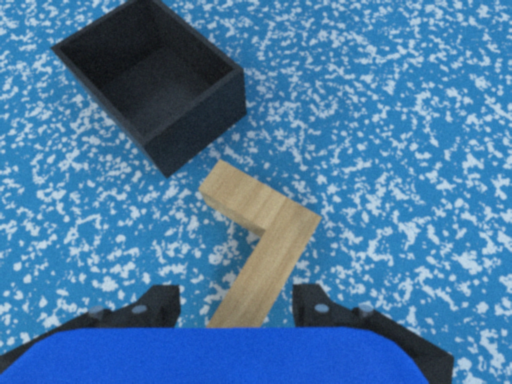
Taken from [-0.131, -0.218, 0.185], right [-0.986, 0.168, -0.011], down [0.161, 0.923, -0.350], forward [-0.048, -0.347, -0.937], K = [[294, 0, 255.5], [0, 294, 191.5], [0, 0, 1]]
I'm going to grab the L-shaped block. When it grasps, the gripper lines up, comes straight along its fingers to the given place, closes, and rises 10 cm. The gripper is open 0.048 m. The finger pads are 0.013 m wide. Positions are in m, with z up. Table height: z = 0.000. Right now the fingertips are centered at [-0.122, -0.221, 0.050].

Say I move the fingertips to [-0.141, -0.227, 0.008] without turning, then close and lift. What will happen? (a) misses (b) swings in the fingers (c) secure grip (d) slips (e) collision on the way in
e

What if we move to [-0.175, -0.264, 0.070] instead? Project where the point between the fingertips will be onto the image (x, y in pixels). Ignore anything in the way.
[341, 170]
